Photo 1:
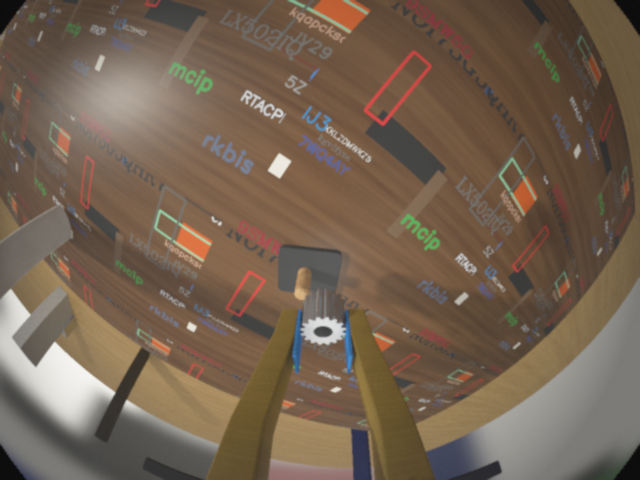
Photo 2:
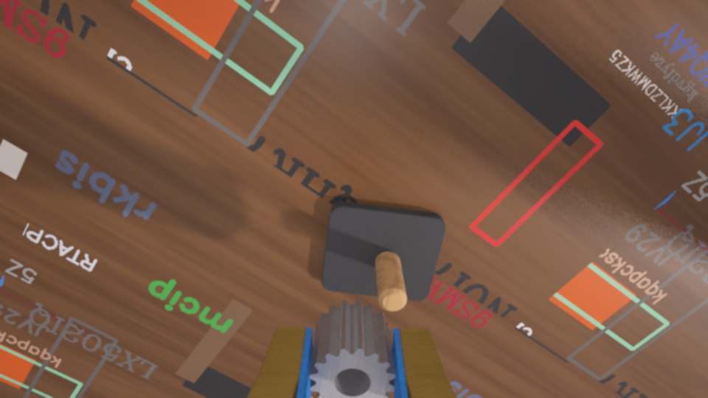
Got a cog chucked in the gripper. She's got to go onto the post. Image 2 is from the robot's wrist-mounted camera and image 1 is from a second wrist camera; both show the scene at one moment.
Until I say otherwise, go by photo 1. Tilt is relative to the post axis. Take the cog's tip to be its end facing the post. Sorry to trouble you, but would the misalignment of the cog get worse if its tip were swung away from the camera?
No

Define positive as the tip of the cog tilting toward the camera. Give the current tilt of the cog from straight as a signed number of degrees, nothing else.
2

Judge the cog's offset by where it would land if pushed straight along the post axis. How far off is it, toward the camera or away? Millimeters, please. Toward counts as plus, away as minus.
+4.5 mm

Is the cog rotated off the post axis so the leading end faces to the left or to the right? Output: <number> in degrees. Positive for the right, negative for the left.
0
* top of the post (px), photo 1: (301, 295)
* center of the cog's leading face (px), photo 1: (323, 303)
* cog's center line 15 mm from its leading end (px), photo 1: (323, 322)
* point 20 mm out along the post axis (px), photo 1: (299, 317)
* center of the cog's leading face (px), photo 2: (352, 330)
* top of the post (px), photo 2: (392, 302)
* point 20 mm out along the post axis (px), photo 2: (398, 344)
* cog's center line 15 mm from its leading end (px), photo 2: (352, 363)
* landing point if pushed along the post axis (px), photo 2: (352, 309)
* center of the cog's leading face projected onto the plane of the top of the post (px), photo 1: (323, 292)
